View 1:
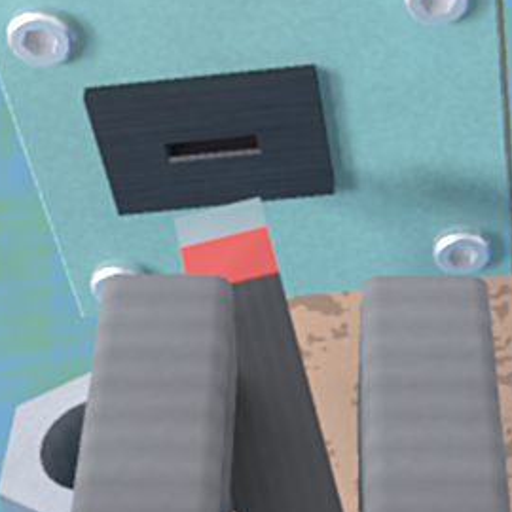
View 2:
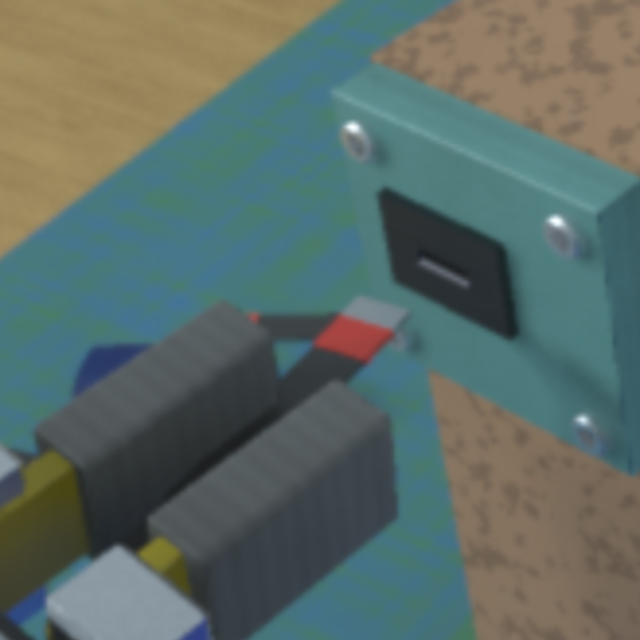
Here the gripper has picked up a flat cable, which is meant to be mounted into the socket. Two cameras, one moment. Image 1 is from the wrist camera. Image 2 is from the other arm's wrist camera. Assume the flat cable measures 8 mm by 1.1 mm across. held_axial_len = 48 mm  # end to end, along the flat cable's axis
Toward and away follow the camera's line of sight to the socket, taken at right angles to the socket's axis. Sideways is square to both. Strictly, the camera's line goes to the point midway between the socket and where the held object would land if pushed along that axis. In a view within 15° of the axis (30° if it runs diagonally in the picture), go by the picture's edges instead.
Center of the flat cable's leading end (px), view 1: (217,212)
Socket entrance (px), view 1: (212,148)
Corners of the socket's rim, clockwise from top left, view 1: (166,145), (255,136), (258,150), (170,159)
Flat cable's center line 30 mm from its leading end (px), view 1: (276,460)
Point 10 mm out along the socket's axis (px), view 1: (208,218)
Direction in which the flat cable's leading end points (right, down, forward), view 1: [-0.24, -0.68, 0.70]
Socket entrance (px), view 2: (442,266)
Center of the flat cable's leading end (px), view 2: (385,306)
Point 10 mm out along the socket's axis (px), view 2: (387,307)
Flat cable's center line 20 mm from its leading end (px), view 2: (290,405)
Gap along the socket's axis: 11 mm
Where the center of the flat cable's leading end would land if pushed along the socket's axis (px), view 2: (447,260)
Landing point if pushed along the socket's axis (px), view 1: (222,133)
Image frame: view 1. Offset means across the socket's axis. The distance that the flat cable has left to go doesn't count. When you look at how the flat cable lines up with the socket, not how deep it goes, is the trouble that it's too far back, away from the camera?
No
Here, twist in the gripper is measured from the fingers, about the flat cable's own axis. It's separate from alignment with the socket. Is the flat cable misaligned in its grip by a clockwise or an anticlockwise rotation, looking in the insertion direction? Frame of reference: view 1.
Anticlockwise
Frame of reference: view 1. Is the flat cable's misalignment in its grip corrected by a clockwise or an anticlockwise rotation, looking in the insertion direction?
Clockwise
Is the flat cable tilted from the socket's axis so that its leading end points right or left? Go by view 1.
Left
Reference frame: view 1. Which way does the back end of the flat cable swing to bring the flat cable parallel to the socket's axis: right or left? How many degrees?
Left, 11 degrees
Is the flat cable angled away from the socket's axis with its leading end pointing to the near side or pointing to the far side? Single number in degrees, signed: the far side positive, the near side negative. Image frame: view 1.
2
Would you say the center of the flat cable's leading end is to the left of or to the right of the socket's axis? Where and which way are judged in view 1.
Right
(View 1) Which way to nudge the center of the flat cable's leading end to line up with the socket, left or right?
Left
